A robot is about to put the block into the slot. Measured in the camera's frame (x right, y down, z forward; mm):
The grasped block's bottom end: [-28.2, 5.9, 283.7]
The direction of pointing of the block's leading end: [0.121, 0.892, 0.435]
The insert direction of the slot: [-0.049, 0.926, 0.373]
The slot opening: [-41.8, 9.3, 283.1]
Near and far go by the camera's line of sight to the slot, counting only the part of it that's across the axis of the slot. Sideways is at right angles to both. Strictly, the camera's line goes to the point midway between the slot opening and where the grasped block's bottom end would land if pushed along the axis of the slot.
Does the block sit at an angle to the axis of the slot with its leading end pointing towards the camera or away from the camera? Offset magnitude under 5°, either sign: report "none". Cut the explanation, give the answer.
none
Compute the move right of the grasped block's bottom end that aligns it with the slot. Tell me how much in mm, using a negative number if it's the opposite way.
-13.6
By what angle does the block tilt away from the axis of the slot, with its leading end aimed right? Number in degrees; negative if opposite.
10
